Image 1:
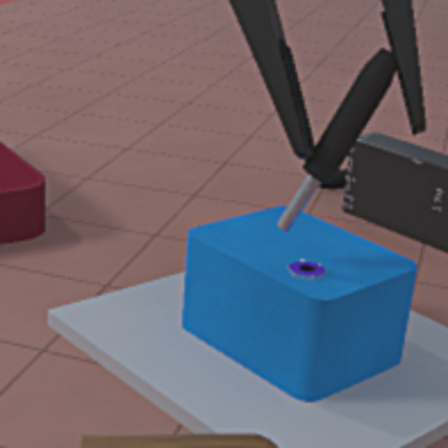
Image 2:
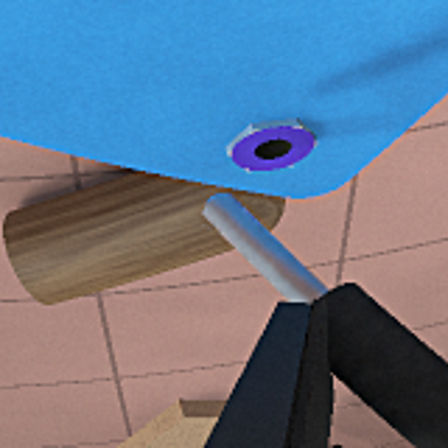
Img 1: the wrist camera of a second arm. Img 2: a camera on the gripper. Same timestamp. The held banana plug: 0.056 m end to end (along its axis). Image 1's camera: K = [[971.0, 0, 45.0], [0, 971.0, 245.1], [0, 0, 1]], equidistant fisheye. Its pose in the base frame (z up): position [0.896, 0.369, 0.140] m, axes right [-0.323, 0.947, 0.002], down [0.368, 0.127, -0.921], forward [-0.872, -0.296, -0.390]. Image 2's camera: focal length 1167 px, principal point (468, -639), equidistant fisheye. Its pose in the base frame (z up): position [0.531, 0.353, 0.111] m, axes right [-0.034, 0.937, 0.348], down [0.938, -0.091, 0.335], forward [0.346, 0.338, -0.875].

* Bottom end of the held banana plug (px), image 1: (282, 228)
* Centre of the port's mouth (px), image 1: (307, 268)
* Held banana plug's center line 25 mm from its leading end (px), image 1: (330, 152)
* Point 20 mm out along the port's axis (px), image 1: (315, 198)
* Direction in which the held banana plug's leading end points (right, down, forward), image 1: [-0.41, 0.78, 0.46]
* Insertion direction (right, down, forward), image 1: [0.00, 0.92, 0.39]
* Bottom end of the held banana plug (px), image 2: (214, 201)
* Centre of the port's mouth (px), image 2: (273, 149)
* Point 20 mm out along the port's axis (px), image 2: (320, 292)
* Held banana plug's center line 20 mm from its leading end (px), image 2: (339, 323)
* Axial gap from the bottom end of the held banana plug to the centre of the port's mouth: 0.0084 m
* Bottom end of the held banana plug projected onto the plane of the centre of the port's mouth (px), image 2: (198, 141)
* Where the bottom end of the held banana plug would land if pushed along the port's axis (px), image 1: (279, 257)
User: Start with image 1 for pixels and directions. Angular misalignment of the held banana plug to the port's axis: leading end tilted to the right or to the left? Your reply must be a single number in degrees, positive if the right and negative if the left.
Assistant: -25
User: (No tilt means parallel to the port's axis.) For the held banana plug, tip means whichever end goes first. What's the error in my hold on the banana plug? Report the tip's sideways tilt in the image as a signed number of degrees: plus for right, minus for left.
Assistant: -25°
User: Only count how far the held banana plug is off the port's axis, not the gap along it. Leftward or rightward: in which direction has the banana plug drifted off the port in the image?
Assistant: Leftward
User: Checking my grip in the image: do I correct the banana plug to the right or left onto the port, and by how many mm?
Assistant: Right, 7.9 mm
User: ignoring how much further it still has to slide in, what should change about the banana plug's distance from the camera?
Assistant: make it closer
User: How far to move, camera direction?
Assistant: 5.4 mm toward the camera.
